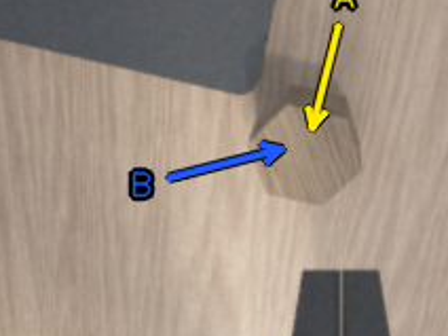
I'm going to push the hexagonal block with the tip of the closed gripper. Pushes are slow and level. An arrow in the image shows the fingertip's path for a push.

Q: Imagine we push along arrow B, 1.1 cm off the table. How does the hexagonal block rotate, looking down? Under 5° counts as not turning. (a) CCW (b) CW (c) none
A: c
